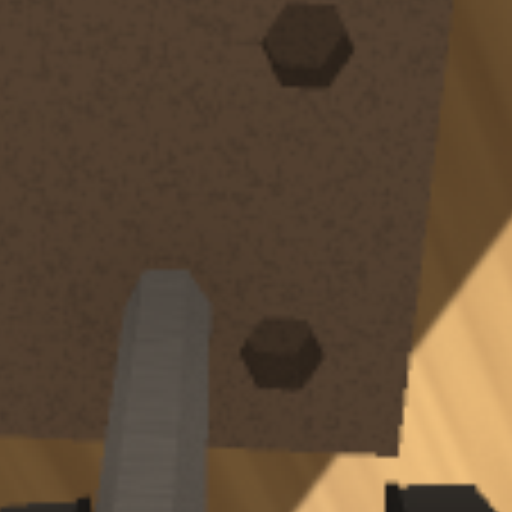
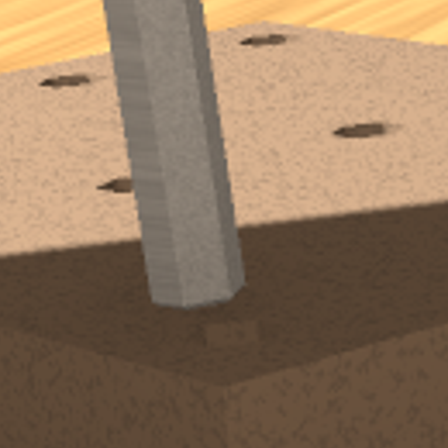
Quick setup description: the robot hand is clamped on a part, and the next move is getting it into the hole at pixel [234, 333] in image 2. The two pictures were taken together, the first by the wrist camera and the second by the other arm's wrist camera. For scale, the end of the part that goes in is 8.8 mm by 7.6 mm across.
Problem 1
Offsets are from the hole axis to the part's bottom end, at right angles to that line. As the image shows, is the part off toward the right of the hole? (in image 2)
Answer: No
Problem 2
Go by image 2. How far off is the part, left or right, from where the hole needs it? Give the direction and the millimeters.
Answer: 3 mm left
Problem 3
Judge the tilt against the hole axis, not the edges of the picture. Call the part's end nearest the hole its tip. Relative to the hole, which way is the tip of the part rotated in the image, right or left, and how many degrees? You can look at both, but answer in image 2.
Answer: Right, 3 degrees
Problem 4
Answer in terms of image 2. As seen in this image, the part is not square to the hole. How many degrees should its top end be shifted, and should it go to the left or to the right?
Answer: 3 degrees, to the right
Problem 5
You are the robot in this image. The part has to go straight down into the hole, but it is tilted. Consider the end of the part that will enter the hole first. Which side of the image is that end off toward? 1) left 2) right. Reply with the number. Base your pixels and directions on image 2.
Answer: 2
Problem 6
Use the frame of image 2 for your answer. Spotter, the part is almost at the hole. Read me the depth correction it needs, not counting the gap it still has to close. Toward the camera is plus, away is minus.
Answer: +13 mm
